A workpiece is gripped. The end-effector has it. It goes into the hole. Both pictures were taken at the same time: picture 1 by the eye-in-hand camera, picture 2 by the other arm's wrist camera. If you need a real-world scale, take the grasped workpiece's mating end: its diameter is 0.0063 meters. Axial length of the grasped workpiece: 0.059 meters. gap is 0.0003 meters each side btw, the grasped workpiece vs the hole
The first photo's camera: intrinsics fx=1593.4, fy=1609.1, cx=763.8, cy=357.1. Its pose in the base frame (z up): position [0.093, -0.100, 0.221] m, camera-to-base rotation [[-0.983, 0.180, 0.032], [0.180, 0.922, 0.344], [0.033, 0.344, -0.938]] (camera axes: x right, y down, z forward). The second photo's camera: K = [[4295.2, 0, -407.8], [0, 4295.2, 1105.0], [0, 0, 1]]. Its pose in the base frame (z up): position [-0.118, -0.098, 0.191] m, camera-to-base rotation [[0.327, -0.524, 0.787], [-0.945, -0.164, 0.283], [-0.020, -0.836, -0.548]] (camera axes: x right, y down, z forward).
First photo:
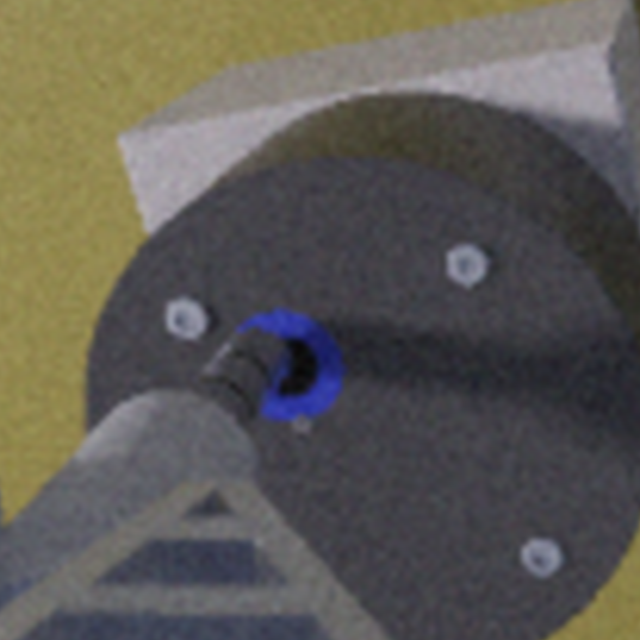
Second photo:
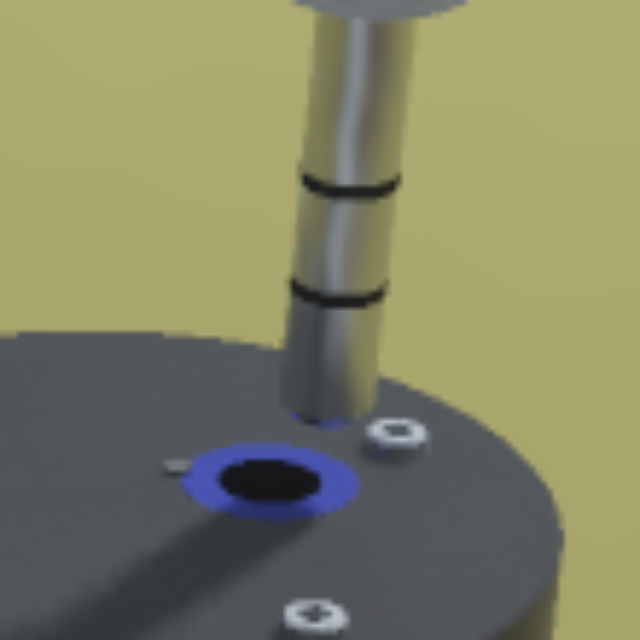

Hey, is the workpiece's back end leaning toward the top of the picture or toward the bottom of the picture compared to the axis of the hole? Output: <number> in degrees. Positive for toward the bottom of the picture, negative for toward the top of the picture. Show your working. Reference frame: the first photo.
Tip at [258, 355]
30 mm back along its center line: [174, 469]
If it were straight, that would be at [160, 483]
The difference has a component of 14.1 px toward the top of the picture
At about 11.53 px/mm, that's 14.1 / 11.53 = 1.2 mm
Its back end leans asin(1.2 / 30) = 2° that way, so its tip points toward the bottom of the picture
Final answer: -2

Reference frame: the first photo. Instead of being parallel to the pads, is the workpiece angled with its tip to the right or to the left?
Left

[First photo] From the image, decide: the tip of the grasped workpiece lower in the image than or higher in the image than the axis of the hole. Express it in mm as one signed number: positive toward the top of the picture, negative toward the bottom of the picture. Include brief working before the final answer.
Tip at [258, 355], hole at [285, 366]
Gap along the axis ≈ 5.4 mm
Pushed straight in, it lands at [272, 337]
Its miss has a component of 29.6 px toward the top of the picture
Scale that way ≈ 9.36 px/mm
Offset = 29.6 / 9.36 = 3.2 mm
Final answer: +3.2

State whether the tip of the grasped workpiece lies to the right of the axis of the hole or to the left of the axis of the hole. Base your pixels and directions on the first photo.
Left
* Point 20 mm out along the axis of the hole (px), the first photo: [230, 444]
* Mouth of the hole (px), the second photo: [269, 481]
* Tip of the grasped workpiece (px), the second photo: [324, 411]
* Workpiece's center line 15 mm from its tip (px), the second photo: [347, 202]
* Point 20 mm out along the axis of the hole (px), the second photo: [289, 198]
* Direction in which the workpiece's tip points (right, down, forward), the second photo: [0.01, 0.80, 0.60]
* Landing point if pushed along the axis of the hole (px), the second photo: [318, 485]
